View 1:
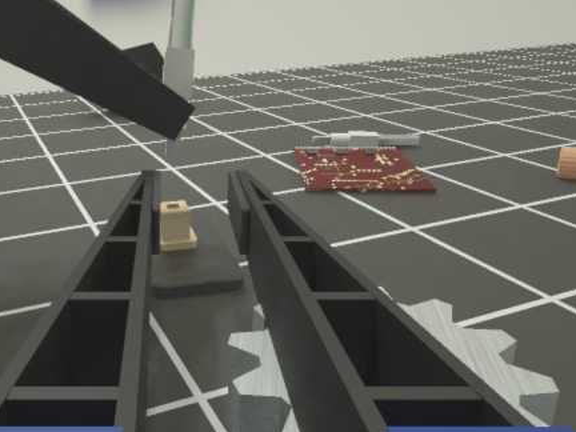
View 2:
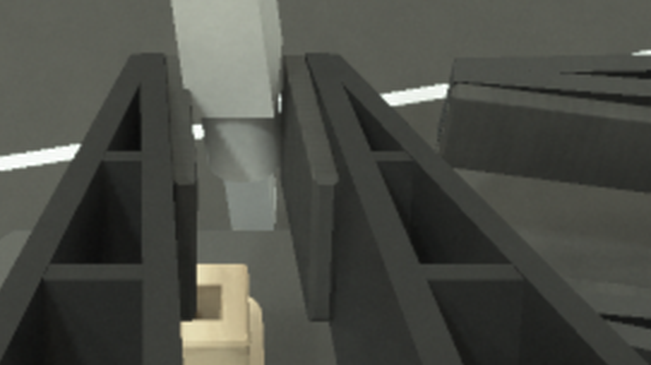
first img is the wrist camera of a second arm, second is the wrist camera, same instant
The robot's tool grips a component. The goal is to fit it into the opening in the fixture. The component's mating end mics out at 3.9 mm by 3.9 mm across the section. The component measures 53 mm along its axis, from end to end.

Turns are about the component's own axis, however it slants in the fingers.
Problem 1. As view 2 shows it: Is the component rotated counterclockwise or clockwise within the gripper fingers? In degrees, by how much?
7° clockwise
